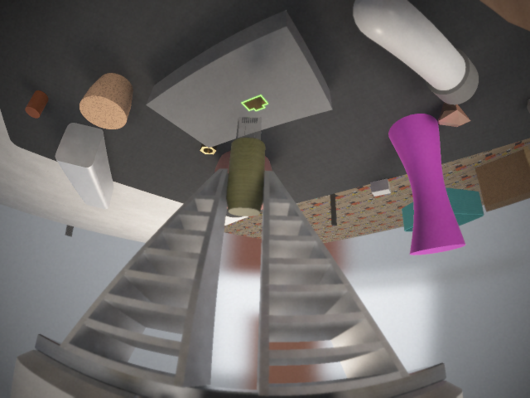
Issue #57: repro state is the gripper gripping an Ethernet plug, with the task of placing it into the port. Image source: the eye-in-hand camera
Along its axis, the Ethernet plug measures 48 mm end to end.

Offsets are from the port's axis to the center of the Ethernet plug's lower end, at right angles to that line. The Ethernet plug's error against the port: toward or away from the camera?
Toward

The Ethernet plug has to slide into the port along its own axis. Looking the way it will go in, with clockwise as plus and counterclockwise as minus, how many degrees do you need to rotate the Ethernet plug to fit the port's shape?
-32.5°

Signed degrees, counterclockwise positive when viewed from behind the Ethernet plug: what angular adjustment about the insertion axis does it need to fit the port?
+32.5

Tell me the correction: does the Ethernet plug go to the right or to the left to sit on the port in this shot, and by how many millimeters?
To the right, 2 millimeters

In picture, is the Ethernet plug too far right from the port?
No
